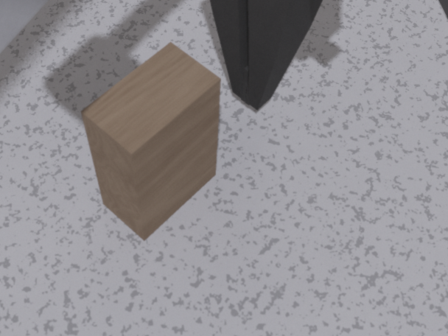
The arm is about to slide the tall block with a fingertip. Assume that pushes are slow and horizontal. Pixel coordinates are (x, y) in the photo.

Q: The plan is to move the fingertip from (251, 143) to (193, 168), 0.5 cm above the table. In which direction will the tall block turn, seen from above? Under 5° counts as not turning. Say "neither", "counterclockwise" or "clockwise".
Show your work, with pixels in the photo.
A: In the photo, it goes mostly left.
The center of mass is at (156, 147). Projected to the push's height, it's at (159, 182).
The push's line passes through the center of mass.
Pushing left, through the center of mass, slides it with almost no turn.
Answer: neither
